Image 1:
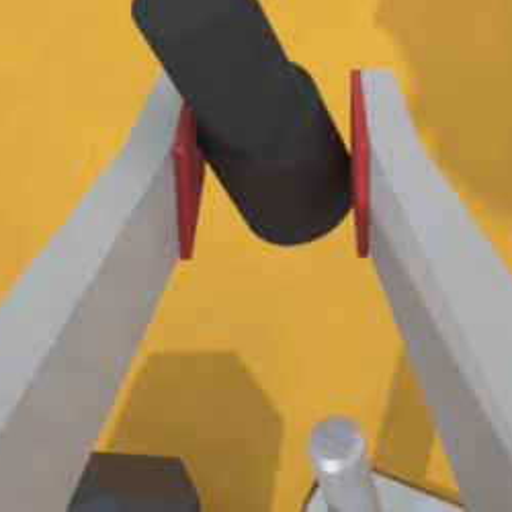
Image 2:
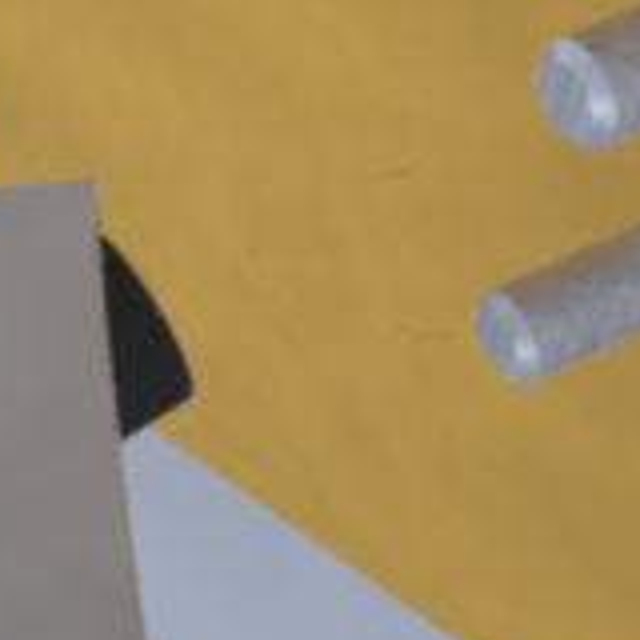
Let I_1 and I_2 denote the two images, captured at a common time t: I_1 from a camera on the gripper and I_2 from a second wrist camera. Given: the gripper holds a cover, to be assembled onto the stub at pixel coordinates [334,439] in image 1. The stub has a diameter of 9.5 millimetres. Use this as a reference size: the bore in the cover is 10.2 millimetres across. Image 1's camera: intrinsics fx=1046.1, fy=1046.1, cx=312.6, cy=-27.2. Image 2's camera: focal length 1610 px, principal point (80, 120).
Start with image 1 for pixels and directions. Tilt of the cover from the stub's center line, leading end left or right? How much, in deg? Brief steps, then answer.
Leading end at (300, 192)
30 mm back along its center line: (239, 84)
If it were straight, that would be at (271, 77)
The difference has a component of 32.8 px left
At about 6.47 px/mm, that's 32.8 / 6.47 = 5.1 mm
Its back end leans asin(5.1 / 30) = 10° that way, so its leading end points right
=> right, 10°
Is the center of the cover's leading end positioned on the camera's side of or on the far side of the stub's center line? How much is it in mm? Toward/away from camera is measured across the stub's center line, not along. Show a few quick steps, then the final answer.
Image 1: leading end at (300, 192), stub at (334, 439)
Image 2: leading end at (140, 312), stub at (495, 341)
Let g be the gap along the axis, d the offset away from image 1's camera, and s the offset to the right in image 1
s ≈ 5.4 mm
In image 1 it looks 39.0 mm out along the axis: 0.42 g + 0.91 d - 0.03 s = 39.0
In image 2 it looks 32.7 mm out along the axis: 0.89 g + 0.41 d - 0.19 s = 32.7
Solving: g = 22.9 mm, d = 32.4 mm
=> far side, 32.4 mm
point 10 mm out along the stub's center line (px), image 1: (326, 411)
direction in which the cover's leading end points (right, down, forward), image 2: [0.85, -0.49, 0.22]
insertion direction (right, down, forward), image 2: [0.90, -0.34, 0.28]
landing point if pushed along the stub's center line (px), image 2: (320, 237)
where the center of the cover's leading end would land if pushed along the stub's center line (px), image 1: (318, 265)
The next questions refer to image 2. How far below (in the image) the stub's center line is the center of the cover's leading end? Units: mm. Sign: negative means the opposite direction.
-16.8
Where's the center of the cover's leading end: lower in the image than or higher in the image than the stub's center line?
higher
